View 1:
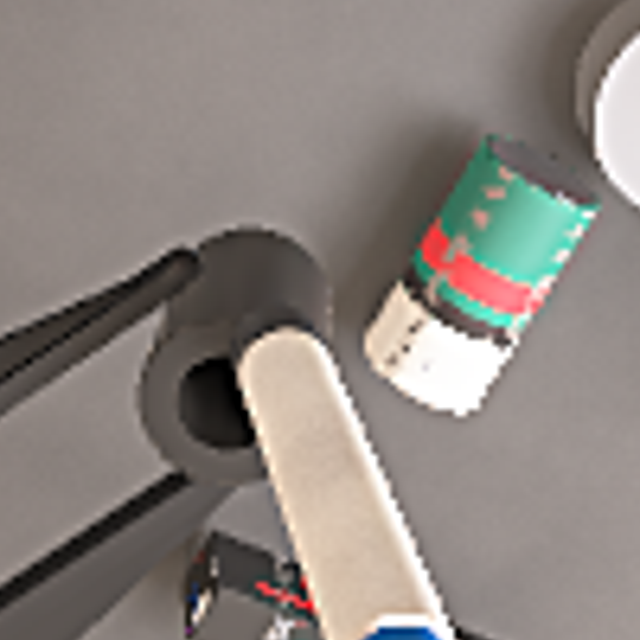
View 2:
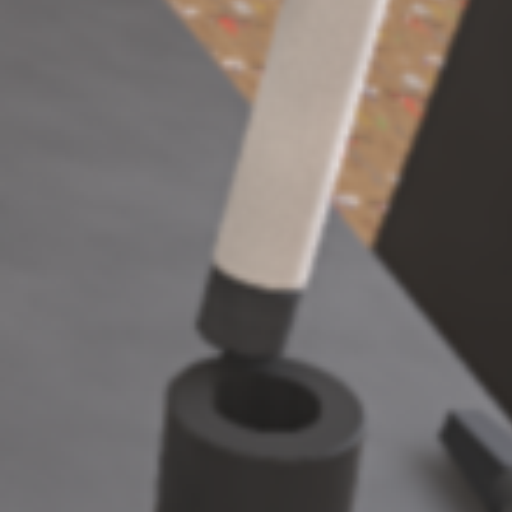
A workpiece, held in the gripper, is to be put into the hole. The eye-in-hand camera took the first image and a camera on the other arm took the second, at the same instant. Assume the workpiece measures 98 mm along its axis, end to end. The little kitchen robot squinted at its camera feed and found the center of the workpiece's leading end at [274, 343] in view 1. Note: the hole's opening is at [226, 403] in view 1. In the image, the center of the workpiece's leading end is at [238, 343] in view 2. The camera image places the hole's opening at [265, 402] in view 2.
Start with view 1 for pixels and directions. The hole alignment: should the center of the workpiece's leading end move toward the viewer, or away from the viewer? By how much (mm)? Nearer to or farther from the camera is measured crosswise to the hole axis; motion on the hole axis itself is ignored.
away, 10.1 mm

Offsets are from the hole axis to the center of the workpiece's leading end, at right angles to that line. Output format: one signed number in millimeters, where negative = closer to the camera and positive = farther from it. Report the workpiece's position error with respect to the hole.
-10.1

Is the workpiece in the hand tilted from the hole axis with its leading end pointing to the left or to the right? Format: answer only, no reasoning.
left

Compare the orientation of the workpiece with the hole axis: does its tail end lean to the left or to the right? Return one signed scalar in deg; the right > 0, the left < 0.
12
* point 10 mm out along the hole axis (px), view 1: [219, 433]
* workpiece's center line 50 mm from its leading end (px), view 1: [342, 518]
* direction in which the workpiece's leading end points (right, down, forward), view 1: [-0.08, -0.29, 0.95]
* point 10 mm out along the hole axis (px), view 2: [275, 327]
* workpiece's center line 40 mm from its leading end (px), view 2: [325, 30]
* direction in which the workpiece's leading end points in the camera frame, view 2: [-0.22, 0.94, 0.26]
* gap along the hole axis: 1.5 mm
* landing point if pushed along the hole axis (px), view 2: [237, 354]
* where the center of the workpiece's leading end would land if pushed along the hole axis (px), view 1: [274, 339]

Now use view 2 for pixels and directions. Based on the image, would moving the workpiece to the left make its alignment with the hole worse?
Yes
